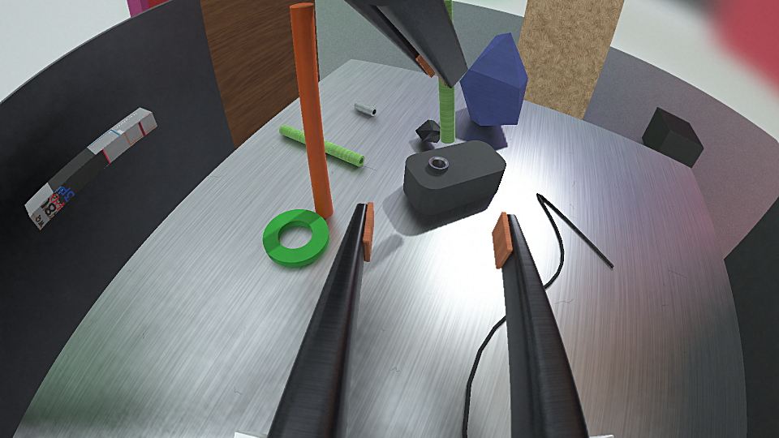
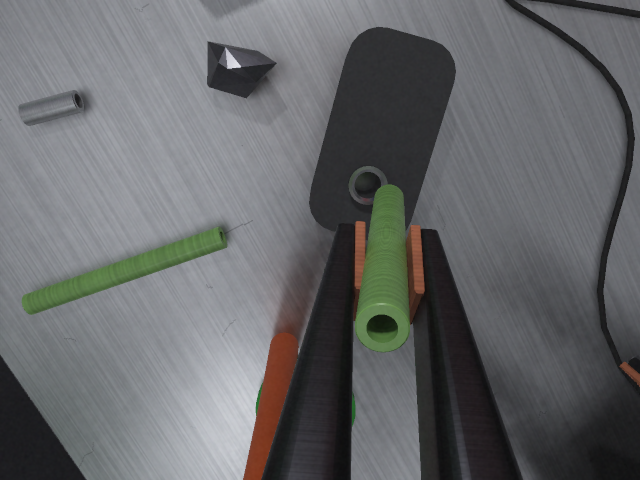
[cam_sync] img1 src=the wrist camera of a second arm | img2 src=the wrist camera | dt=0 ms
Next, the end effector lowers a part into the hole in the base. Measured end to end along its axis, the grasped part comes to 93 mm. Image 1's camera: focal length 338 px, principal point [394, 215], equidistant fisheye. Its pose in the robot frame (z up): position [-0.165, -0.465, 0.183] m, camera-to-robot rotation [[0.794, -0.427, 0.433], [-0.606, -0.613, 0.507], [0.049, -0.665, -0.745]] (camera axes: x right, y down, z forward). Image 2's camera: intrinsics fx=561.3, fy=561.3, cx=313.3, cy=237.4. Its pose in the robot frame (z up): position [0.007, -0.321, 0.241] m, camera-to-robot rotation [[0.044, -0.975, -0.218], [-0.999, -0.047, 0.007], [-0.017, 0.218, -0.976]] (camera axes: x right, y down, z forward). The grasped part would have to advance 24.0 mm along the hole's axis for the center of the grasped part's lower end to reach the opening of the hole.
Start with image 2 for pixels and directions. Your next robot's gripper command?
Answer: Tilt the part's tail end 7° right and 6° up in the image, pivoting on its tip. Move the part 5.1 mm left and 1.4 mm up in the image. Then push it straight in.
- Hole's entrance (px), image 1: [438, 162]
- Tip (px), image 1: [447, 139]
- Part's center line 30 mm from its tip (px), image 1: [447, 99]
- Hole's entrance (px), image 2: [368, 185]
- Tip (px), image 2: [389, 198]
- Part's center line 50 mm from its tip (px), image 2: [386, 248]
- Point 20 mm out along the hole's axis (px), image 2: [372, 193]
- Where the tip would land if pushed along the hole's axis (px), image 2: [381, 189]
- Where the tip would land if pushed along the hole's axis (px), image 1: [442, 166]
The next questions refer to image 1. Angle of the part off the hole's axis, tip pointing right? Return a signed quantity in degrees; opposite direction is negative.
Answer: +9
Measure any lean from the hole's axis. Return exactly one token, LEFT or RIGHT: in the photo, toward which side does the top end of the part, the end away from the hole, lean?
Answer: LEFT
